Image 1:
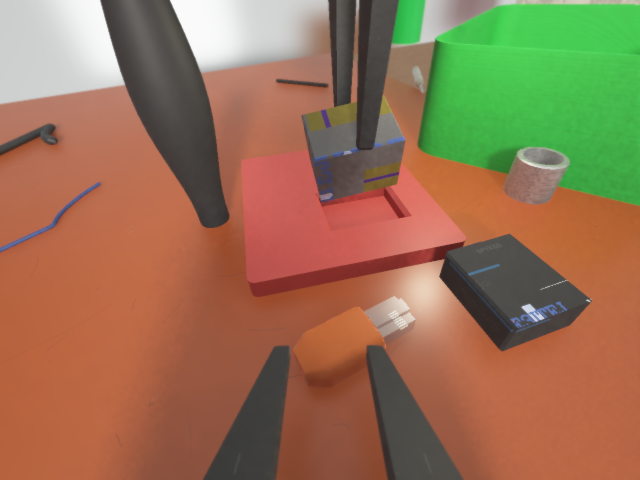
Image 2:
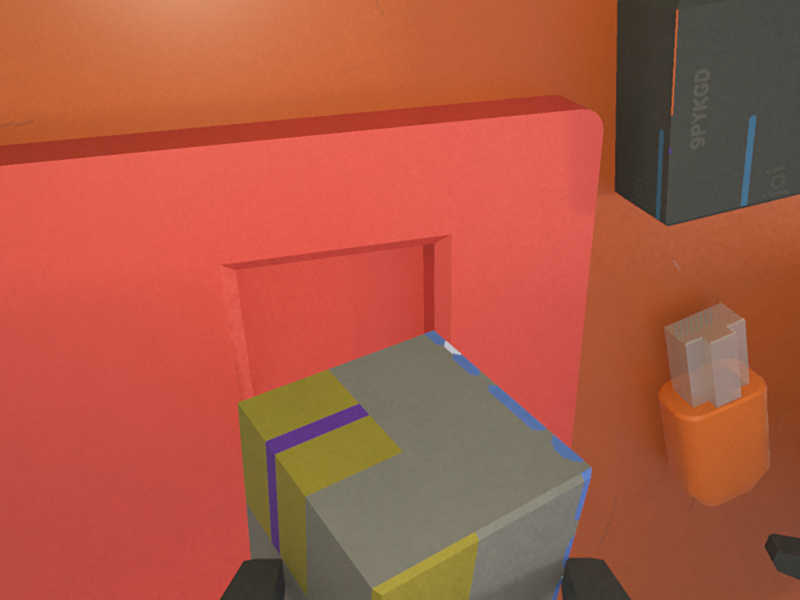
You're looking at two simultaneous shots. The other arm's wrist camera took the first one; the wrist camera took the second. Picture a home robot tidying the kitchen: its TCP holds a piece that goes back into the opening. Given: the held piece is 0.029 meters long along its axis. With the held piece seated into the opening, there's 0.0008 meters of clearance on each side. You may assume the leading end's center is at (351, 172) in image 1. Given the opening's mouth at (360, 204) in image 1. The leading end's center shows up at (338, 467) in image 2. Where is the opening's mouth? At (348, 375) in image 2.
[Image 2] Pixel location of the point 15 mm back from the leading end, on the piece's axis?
(402, 547)
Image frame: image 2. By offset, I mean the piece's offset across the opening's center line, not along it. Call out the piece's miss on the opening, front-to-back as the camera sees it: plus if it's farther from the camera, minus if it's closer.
+2 mm
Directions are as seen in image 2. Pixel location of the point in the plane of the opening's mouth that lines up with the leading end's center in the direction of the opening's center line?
(318, 398)
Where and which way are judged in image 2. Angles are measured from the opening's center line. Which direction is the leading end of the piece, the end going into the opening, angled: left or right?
left
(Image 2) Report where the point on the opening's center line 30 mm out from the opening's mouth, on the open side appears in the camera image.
(399, 512)
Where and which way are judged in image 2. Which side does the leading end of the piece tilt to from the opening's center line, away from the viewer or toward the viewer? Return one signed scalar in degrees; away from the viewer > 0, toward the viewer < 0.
-11
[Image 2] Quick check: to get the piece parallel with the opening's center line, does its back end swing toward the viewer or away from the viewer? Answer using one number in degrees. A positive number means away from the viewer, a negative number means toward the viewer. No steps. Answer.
-11
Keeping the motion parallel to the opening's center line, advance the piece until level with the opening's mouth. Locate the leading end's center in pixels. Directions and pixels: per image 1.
(351, 200)
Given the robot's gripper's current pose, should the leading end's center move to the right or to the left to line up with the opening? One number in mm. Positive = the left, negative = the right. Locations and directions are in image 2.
-5
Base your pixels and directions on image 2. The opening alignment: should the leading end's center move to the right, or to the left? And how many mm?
5 mm right
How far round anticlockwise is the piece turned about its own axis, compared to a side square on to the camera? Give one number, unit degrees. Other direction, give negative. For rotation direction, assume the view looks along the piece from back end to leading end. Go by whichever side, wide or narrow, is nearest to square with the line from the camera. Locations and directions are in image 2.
-26
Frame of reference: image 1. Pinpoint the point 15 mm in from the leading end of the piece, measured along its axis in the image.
(351, 150)
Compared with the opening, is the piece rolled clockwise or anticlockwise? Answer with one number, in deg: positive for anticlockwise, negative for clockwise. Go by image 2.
-2
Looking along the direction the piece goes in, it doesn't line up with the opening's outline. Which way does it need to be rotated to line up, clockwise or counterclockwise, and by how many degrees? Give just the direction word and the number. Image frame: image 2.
counterclockwise 2
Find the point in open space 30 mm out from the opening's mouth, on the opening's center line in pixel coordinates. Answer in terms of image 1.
(362, 149)
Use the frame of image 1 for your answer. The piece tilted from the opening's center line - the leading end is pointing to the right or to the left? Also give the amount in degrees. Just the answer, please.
1° right
